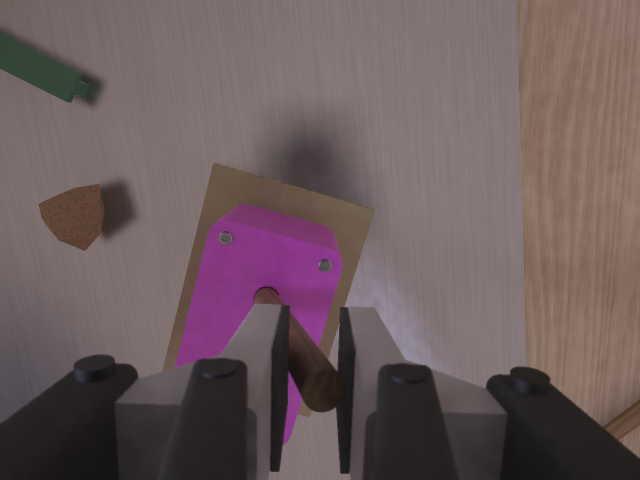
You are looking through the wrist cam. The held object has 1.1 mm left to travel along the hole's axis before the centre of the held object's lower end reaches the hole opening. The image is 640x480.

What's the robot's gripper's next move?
Swing the held object's tail end 11° left and 9° farther from the camera, pivoting on its tip. Then guide it straight in.
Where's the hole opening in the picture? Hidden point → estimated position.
(266, 298)
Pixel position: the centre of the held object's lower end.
(266, 299)
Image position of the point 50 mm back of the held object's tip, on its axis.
(298, 350)
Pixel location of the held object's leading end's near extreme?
(269, 288)
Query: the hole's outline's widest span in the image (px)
25 px
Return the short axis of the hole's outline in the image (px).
24 px
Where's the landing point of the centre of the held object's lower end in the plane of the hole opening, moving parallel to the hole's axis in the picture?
(266, 298)
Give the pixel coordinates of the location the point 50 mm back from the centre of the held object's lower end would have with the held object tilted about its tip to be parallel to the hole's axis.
(244, 375)
